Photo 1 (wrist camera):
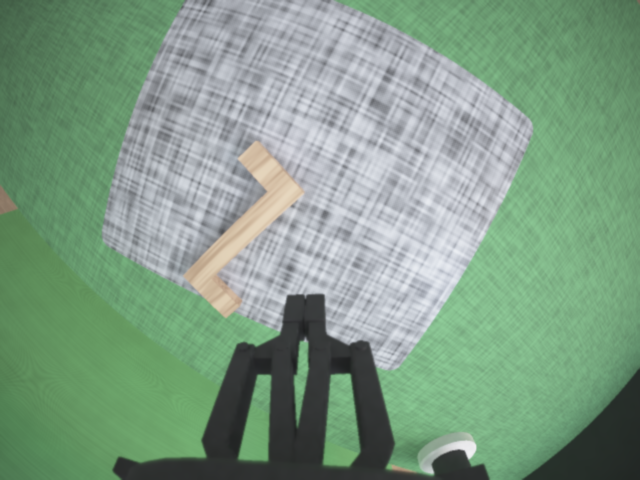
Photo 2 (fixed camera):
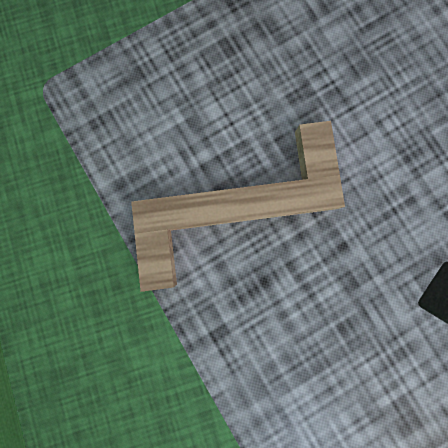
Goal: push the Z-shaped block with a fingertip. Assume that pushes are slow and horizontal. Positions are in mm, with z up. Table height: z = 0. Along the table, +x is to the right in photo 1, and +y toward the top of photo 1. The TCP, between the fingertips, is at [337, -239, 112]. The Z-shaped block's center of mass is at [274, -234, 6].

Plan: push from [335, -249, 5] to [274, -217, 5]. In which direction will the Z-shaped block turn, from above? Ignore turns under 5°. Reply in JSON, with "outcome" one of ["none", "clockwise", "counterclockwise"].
{"outcome": "counterclockwise"}
